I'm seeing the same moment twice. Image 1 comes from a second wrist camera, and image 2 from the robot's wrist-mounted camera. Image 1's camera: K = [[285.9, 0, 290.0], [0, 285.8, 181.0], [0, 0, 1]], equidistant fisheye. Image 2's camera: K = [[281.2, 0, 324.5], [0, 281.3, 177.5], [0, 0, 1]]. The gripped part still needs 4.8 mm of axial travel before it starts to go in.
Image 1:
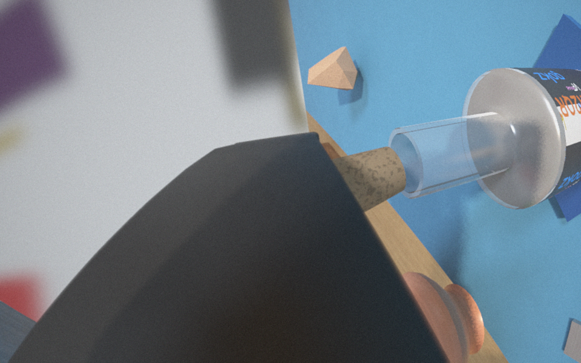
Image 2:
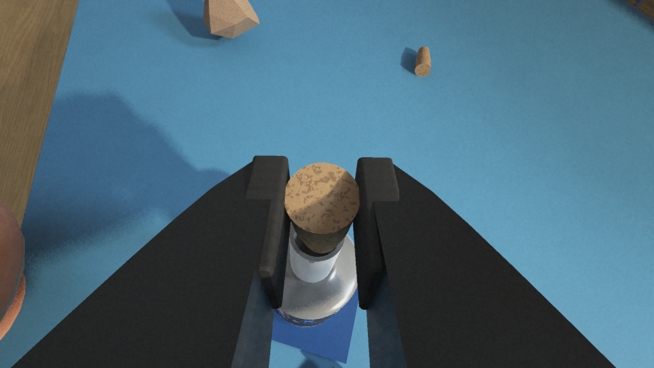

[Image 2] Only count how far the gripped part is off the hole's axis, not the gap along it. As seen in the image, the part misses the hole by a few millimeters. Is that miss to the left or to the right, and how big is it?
To the right, 1.5 mm
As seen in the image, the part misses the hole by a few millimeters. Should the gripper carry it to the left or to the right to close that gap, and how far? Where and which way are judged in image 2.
To the left, 1.5 mm
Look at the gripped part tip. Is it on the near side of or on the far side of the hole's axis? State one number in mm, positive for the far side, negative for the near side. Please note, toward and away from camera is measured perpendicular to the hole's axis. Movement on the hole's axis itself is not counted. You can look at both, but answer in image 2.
-1.9
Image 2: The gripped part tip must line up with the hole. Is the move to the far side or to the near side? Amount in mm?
far side, 1.9 mm
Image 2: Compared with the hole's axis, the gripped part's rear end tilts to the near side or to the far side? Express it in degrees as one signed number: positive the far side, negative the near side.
-6.8
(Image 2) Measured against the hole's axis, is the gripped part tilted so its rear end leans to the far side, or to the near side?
near side
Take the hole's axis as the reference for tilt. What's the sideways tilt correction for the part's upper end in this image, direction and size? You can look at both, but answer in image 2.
Right, 3.2°
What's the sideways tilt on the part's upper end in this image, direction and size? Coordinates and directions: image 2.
Left, 3.2°
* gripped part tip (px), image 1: (392, 169)
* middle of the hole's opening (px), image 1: (404, 163)
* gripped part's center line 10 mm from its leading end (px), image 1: (359, 182)
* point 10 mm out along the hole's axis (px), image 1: (371, 171)
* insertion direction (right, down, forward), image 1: [0.97, -0.22, 0.07]
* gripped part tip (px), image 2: (321, 234)
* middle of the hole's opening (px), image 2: (317, 233)
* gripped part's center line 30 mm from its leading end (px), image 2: (322, 204)
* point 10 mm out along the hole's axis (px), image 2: (319, 222)
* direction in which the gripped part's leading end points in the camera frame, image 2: [-0.01, 0.42, 0.91]
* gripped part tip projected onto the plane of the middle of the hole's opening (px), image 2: (320, 239)
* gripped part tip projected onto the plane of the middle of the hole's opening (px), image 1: (408, 165)
